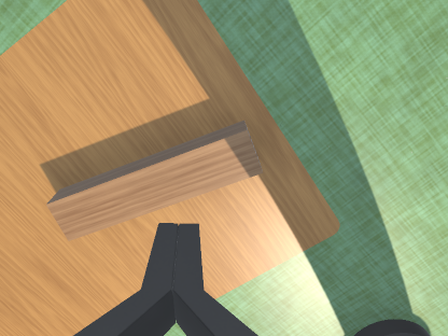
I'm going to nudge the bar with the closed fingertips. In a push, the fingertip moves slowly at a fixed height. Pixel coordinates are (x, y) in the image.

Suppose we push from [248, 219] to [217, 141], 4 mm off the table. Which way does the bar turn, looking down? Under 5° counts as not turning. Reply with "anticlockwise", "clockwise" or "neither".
anticlockwise
